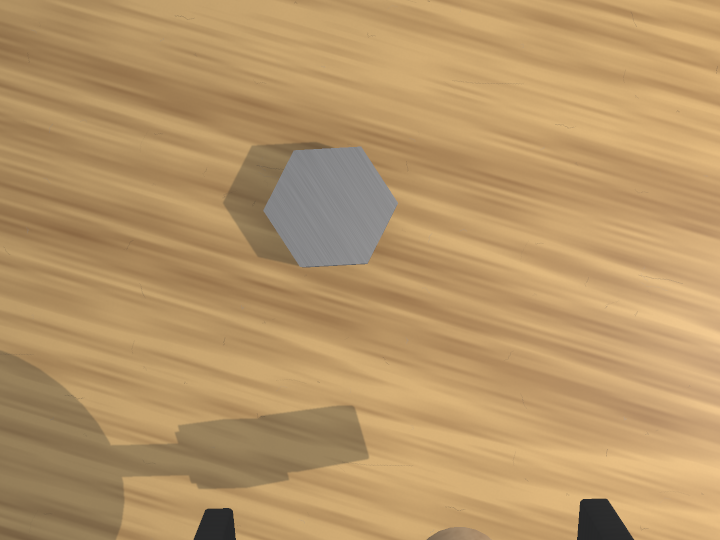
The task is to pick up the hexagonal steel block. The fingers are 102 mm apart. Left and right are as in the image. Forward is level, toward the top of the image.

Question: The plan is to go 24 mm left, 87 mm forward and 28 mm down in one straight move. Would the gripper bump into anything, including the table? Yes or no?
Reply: No
